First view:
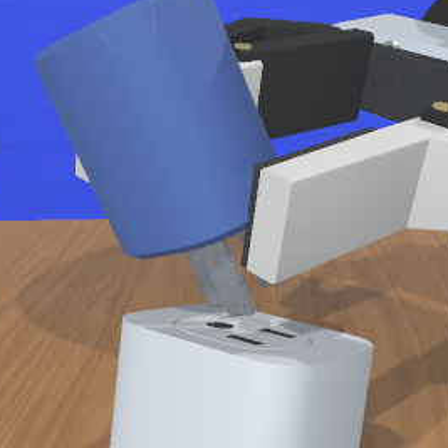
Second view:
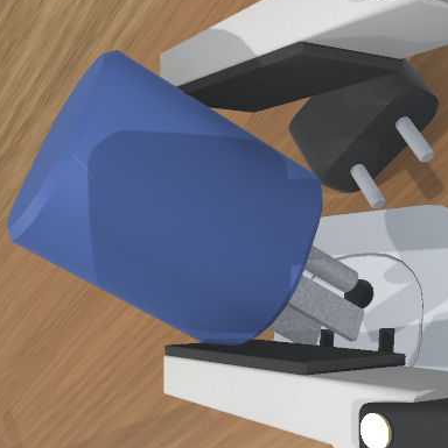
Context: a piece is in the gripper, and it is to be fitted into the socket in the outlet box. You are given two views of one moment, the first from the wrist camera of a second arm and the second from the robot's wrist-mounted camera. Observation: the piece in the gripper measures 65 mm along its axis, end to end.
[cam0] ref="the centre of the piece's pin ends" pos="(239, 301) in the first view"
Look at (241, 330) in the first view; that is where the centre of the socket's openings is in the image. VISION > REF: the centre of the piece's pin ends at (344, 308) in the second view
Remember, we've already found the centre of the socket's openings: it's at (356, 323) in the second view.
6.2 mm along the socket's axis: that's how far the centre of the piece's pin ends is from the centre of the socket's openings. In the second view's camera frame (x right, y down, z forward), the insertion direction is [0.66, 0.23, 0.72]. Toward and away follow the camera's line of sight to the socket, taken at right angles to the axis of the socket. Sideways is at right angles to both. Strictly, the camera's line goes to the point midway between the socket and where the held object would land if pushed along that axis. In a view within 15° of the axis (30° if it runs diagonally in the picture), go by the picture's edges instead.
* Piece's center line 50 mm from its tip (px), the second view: (126, 183)
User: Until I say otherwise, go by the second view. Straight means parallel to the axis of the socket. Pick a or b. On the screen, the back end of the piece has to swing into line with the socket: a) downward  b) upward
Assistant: a
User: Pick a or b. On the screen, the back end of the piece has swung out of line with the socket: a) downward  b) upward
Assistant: b
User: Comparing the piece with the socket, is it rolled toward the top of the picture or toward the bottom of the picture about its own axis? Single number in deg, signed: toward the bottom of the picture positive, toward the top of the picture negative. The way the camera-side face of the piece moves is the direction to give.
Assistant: 0
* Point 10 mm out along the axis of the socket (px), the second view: (333, 312)
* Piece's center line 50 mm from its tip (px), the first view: (145, 86)
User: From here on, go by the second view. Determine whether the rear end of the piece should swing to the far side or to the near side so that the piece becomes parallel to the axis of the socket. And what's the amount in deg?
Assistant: Near side, 30 deg
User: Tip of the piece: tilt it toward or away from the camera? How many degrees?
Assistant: Away, 30°
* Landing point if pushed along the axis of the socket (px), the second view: (358, 315)
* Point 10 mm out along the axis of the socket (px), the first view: (247, 285)
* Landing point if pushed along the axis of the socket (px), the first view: (236, 329)
